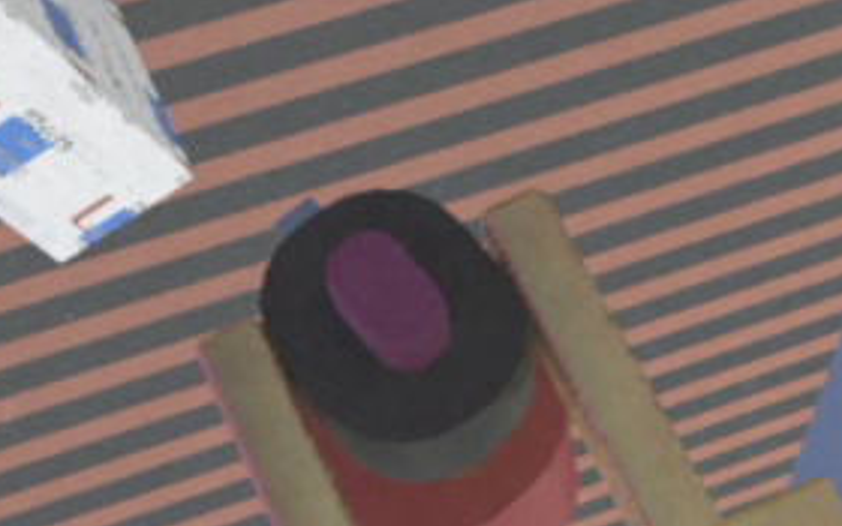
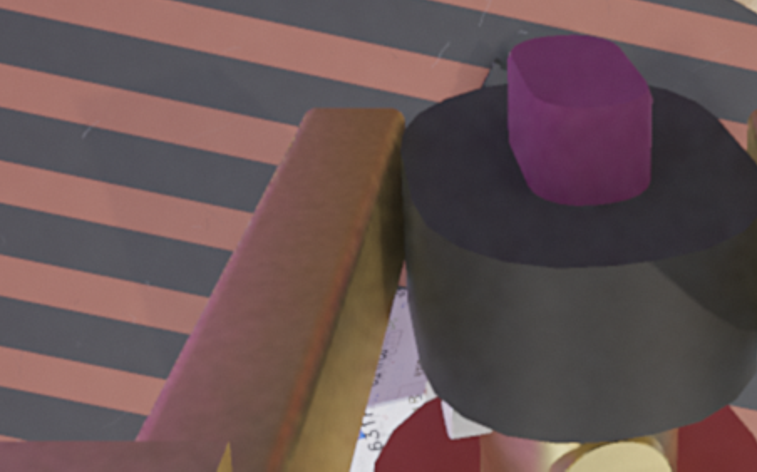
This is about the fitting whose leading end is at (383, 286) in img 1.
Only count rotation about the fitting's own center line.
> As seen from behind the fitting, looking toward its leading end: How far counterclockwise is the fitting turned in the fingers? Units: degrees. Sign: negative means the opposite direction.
-14

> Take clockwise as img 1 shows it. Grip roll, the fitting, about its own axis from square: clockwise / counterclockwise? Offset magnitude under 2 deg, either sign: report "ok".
counterclockwise

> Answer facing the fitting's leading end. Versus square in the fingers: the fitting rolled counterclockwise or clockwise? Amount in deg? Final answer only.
14 deg counterclockwise
